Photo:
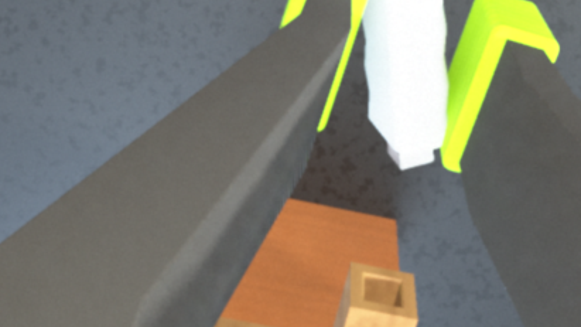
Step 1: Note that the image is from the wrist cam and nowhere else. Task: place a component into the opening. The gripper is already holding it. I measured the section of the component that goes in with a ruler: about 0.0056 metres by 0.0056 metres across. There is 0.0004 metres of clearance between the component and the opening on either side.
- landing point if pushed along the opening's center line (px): (375, 279)
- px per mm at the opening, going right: 6.0

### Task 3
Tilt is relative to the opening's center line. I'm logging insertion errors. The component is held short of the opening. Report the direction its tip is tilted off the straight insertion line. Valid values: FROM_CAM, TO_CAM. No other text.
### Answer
FROM_CAM

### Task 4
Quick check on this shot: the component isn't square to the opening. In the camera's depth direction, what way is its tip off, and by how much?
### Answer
Away from the camera, 4°

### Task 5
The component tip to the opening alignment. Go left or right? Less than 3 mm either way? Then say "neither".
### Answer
neither

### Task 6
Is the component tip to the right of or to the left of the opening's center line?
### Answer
left
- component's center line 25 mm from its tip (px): (401, 14)

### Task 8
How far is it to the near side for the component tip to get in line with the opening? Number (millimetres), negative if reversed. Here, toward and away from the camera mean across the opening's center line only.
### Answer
2.0

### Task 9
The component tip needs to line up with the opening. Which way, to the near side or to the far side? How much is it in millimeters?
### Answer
near side, 2.0 mm
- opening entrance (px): (383, 289)

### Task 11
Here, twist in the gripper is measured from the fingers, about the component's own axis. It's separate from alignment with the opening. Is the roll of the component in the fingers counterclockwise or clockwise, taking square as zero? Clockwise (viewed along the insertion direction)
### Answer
counterclockwise

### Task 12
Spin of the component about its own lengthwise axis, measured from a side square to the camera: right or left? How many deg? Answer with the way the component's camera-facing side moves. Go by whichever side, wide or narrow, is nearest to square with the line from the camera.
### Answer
right, 21°
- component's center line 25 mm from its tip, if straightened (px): (450, 18)
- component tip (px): (410, 157)

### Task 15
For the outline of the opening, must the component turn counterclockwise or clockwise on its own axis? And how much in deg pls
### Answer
clockwise, 20°

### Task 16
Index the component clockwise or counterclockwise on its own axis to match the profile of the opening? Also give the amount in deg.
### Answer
clockwise, 20°
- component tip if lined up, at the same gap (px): (418, 166)
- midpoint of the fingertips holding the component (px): (401, 36)
